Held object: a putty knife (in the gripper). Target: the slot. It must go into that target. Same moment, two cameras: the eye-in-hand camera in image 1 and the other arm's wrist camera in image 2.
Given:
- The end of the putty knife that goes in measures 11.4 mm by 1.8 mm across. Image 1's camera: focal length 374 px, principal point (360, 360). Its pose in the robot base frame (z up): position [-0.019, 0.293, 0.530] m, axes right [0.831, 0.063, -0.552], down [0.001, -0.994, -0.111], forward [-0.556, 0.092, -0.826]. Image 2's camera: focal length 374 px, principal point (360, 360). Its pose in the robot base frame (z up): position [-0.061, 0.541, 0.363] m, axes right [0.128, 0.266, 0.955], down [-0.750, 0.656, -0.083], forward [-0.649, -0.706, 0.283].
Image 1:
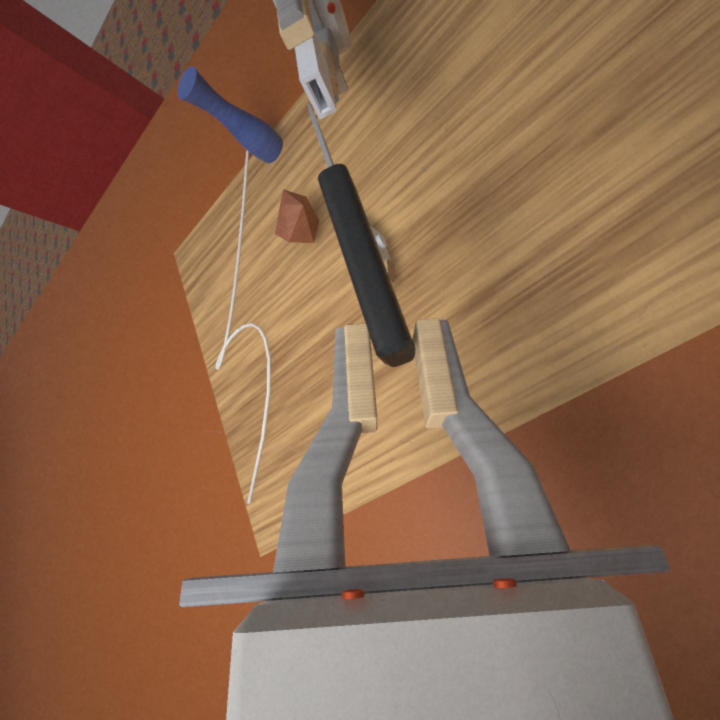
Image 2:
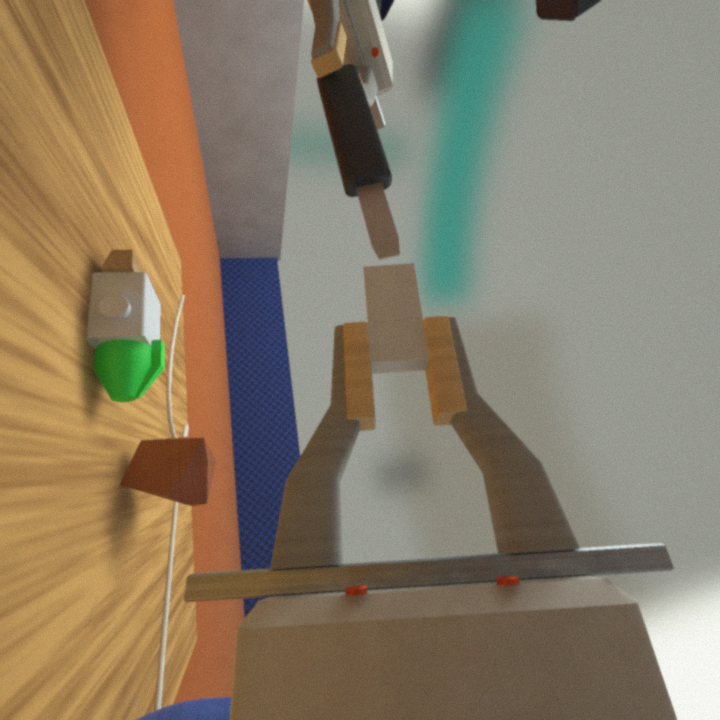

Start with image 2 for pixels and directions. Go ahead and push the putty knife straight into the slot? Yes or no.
No. Tilt the putty knife's tail end 7.6° right and 6.2° away from the camera, pivoting on its tip. Twist it 3.5° counterclockwise, as seen from its tail end. Shift the putty knife 1.3 mm left and 3.9 mm towards the camera. Then push it straight in.
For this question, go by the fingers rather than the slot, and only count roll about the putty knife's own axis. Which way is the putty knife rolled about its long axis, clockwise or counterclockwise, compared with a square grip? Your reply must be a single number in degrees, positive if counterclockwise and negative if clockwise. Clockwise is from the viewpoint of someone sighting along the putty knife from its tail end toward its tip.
+15.1
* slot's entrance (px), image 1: (319, 96)
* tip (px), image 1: (312, 112)
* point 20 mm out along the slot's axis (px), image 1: (324, 125)
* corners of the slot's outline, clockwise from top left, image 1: (308, 84), (315, 80), (328, 108), (322, 111)
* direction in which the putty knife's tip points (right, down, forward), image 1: [-0.29, -0.91, 0.30]
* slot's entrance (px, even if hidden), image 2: (388, 273)
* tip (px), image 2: (389, 257)
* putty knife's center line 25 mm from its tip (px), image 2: (375, 210)
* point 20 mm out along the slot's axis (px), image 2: (383, 234)
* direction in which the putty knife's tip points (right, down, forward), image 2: [0.20, 0.90, -0.38]
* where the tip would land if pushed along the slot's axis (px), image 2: (392, 279)
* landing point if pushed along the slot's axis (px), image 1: (309, 96)
